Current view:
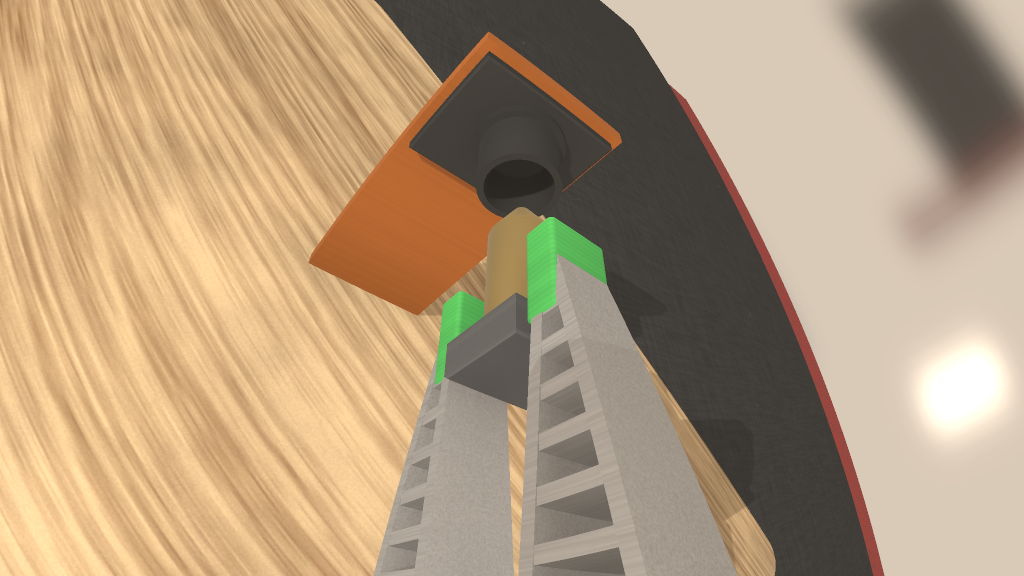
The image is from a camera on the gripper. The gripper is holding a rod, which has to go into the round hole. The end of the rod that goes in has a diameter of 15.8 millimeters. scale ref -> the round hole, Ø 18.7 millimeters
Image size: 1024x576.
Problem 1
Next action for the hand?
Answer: It's lined up and straight, so slide it straight in.
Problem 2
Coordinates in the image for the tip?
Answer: (521, 213)
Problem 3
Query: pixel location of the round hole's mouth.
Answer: (519, 188)
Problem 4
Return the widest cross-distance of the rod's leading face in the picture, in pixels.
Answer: 17 px
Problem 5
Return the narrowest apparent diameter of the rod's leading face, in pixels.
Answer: 12 px
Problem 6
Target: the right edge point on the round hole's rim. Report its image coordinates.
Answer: (555, 188)
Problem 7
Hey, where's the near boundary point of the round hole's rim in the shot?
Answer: (519, 159)
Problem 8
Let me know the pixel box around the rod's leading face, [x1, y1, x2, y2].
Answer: [513, 207, 530, 219]
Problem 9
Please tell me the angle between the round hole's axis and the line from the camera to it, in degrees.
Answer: 39°
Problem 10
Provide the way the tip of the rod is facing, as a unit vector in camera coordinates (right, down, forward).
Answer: [0.01, -0.76, 0.64]
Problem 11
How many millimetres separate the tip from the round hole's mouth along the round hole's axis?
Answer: 10 mm
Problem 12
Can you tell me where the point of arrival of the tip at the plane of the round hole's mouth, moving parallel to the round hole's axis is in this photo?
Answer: (521, 187)
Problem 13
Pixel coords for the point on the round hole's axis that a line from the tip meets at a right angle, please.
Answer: (519, 214)
